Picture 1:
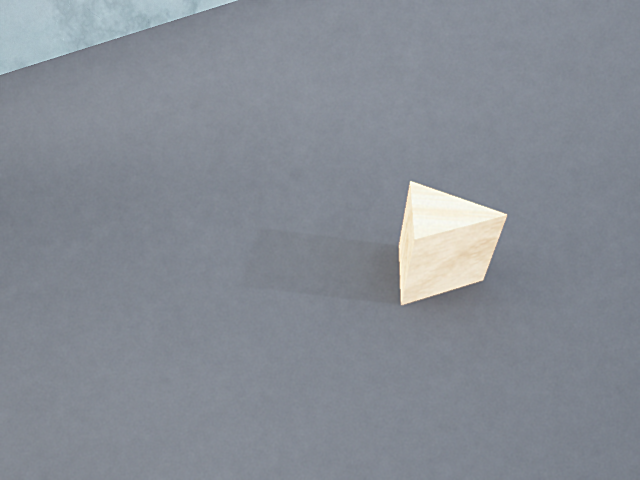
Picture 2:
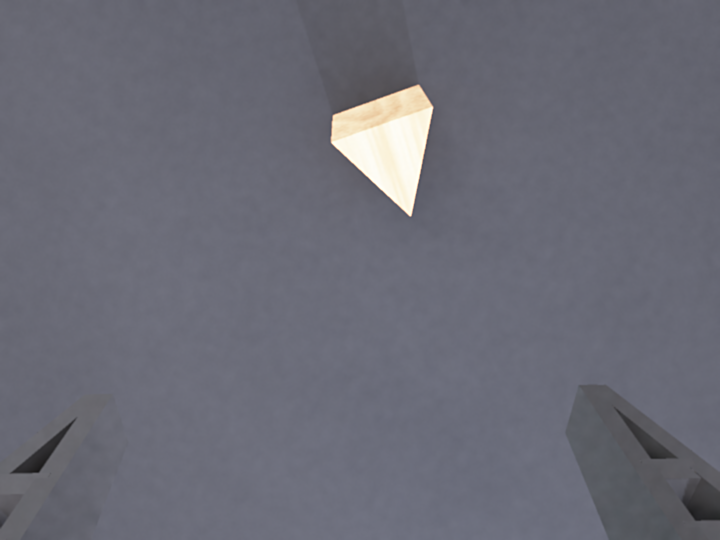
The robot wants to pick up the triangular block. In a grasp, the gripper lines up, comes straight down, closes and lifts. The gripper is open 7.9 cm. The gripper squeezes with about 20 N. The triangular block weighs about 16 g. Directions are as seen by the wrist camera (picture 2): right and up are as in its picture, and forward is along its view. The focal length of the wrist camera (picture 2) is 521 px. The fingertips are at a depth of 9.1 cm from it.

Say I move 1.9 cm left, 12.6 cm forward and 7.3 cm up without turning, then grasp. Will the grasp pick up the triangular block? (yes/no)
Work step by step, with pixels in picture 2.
Open fingertips: (214, 157) and (404, 155)
Their height above the table: 1.2 cm
Way in: a finger hits the triangular block at (420, 162).
Answer: no
